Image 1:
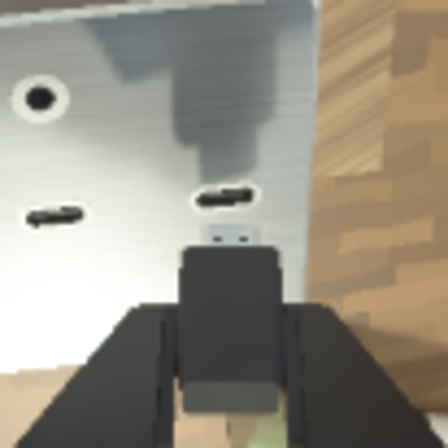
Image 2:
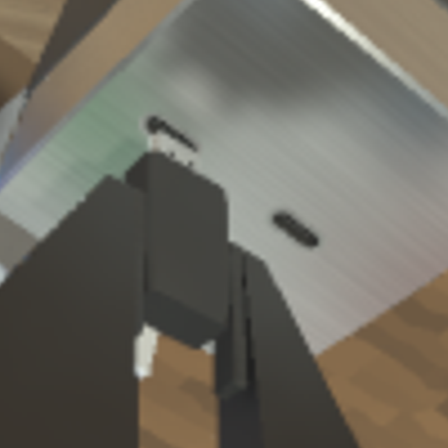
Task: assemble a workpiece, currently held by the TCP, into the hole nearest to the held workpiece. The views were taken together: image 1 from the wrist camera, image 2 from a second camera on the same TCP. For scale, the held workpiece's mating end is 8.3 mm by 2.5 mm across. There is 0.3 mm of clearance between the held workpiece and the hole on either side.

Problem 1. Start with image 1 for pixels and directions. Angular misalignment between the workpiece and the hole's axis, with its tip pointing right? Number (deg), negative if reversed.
+9.8
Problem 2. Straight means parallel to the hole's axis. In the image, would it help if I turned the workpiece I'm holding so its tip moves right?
No
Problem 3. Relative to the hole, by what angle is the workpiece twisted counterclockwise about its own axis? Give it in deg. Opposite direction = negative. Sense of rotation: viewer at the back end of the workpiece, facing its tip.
0.0
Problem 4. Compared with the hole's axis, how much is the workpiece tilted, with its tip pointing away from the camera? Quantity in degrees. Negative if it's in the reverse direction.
-0.4
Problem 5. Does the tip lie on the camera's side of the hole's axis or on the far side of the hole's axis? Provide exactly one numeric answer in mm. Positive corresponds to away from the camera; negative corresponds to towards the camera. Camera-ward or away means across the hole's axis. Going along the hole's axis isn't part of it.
+2.2
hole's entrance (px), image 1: (225, 197)
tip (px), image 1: (230, 229)
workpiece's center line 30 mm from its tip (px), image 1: (230, 390)
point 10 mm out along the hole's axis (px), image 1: (237, 241)
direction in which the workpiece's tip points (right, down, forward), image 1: [0.00, -0.67, 0.74]
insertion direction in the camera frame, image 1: [-0.17, -0.63, 0.76]
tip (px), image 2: (175, 147)
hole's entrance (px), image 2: (170, 137)
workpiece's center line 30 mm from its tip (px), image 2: (174, 312)
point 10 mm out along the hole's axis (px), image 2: (159, 180)
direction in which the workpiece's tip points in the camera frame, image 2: [0.00, -0.67, 0.74]
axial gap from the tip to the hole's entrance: 4.5 mm
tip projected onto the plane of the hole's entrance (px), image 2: (180, 128)
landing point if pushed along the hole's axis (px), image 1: (225, 209)
